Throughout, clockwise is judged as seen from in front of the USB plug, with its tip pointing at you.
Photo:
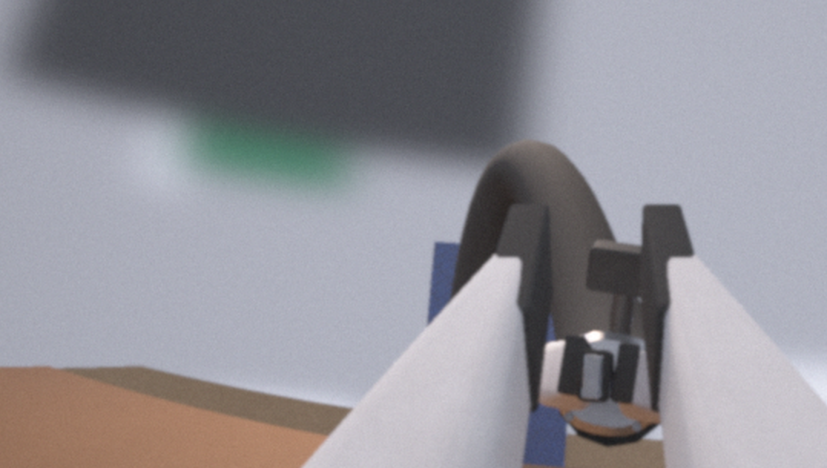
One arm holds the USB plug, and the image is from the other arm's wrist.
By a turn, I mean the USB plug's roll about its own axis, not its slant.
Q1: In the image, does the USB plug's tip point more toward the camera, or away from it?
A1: toward
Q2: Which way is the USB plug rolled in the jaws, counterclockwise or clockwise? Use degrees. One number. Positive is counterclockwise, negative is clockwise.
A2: 5
